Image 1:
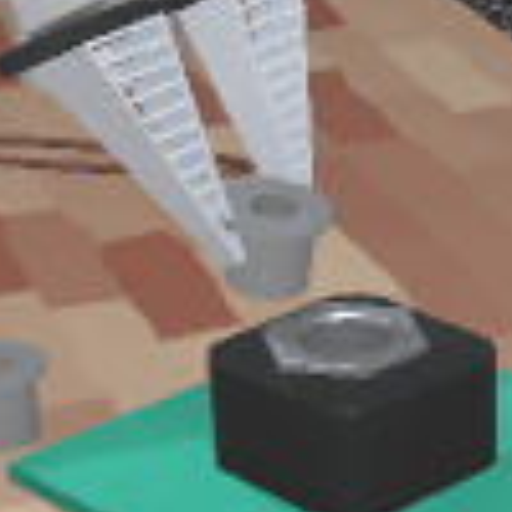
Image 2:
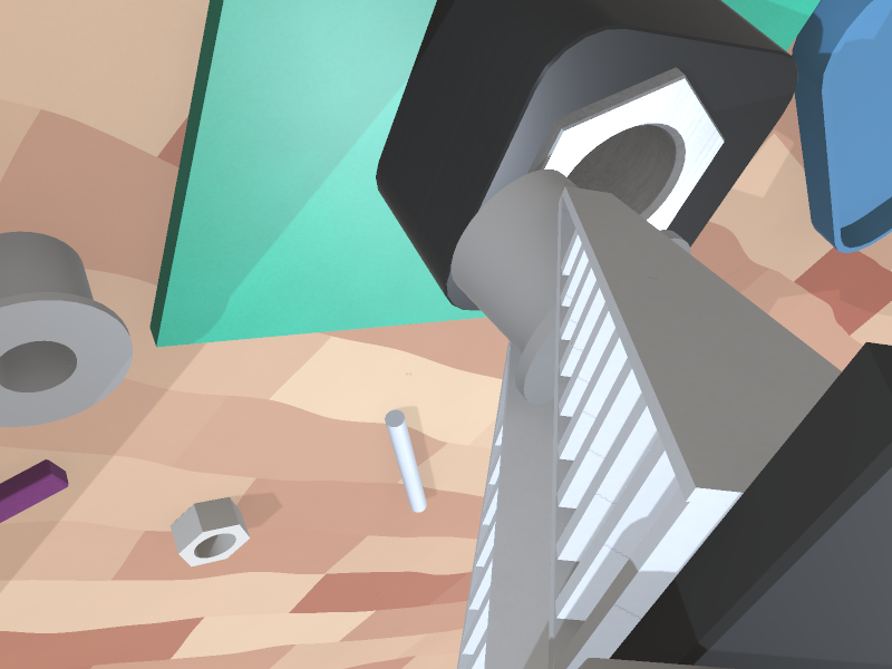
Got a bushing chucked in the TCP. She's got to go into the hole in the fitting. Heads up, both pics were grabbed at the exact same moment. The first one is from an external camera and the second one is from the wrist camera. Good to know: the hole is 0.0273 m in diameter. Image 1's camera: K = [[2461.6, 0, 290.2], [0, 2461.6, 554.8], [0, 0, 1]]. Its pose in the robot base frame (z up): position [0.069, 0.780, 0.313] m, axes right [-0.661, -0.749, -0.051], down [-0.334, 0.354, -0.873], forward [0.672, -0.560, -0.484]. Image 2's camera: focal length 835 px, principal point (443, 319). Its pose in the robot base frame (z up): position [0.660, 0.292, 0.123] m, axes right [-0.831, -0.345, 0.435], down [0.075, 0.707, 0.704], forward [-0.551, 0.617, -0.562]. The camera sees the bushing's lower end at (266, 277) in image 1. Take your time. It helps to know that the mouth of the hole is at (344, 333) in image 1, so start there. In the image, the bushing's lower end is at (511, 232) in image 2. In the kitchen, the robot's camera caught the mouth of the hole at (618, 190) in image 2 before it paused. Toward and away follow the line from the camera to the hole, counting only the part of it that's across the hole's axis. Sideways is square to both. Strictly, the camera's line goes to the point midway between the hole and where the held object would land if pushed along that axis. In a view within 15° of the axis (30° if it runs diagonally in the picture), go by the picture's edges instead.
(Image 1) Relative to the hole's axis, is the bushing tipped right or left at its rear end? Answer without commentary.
right

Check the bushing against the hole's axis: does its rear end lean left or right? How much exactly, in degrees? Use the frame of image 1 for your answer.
8 deg right

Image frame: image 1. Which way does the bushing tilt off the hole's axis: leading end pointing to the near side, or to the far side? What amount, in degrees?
8 deg to the far side

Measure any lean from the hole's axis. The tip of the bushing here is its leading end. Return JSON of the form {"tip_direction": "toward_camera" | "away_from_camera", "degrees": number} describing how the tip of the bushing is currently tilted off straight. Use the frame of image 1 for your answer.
{"tip_direction": "away_from_camera", "degrees": 8}

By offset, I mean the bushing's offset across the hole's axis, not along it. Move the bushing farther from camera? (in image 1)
No

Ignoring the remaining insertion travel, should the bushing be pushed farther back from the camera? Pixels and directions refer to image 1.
No.

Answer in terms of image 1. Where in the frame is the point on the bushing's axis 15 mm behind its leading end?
(271, 232)

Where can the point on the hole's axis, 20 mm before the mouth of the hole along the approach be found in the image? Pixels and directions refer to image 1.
(341, 267)

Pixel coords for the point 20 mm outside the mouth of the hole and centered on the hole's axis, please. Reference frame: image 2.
(681, 260)

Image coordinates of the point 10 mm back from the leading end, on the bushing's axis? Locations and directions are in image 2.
(551, 270)

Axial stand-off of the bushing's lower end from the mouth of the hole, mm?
9.1 mm

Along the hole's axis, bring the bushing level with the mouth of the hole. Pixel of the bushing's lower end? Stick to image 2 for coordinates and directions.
(485, 197)

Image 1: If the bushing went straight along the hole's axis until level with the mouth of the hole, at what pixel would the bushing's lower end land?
(268, 307)

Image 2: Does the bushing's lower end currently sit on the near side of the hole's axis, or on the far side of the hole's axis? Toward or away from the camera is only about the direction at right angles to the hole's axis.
near side

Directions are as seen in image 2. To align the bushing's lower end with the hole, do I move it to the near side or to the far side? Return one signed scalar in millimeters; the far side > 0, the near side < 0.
23.7
